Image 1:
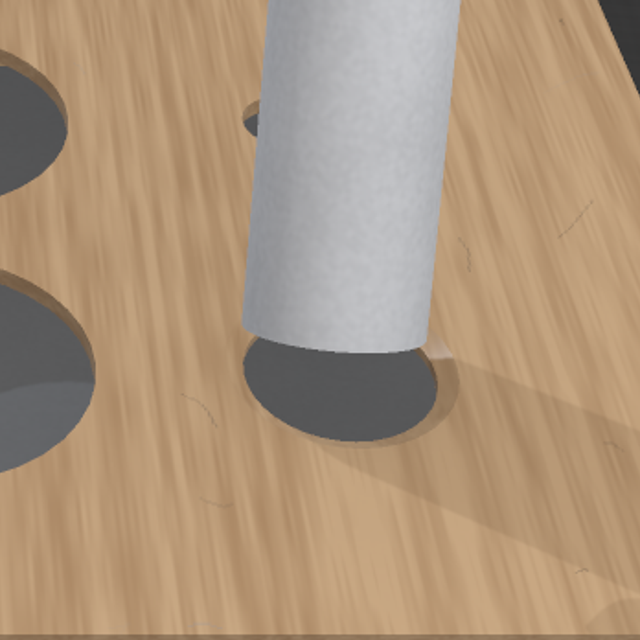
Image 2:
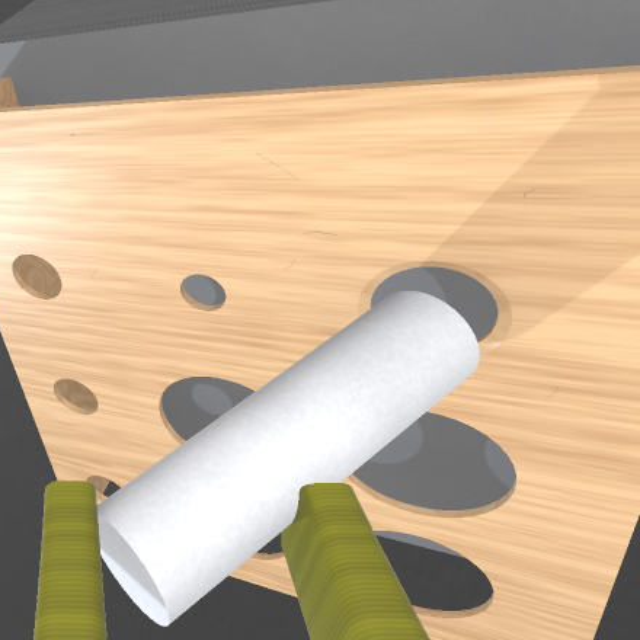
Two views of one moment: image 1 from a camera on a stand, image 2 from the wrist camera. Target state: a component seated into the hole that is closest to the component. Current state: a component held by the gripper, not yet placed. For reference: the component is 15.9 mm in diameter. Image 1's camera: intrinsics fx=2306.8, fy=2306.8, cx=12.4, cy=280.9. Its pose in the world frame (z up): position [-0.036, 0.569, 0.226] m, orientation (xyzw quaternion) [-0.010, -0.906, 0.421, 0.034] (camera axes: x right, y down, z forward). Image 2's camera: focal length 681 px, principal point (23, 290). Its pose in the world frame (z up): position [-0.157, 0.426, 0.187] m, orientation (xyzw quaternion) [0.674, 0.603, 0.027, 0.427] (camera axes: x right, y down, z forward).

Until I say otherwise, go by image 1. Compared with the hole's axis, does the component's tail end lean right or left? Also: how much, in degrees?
5° left
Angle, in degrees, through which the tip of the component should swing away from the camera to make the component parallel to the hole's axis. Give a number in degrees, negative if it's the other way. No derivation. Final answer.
28
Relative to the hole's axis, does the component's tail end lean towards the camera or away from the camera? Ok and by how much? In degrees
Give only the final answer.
28° away
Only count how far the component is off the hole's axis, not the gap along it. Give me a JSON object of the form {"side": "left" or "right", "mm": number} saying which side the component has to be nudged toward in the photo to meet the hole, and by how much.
{"side": "right", "mm": 1}
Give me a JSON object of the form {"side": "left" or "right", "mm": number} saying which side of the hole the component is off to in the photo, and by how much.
{"side": "left", "mm": 1}
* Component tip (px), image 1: (333, 330)
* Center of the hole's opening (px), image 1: (341, 366)
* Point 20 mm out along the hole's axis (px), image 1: (377, 185)
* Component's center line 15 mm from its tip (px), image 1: (349, 158)
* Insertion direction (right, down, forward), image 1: [-0.05, 0.76, 0.64]
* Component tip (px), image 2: (425, 336)
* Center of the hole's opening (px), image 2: (430, 314)
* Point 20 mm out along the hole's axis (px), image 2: (416, 407)
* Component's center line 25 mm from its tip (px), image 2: (312, 423)
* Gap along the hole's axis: 4 mm
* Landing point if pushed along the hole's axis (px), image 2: (428, 320)
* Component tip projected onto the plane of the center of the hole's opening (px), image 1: (327, 364)
